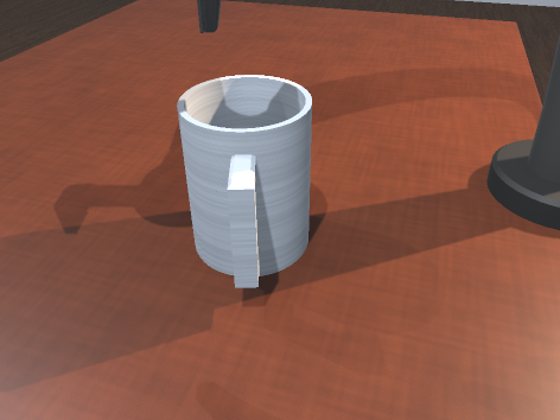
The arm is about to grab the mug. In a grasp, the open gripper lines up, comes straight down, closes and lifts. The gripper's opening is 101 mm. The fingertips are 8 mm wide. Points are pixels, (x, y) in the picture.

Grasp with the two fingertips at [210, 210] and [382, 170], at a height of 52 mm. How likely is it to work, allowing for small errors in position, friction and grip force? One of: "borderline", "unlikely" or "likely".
likely
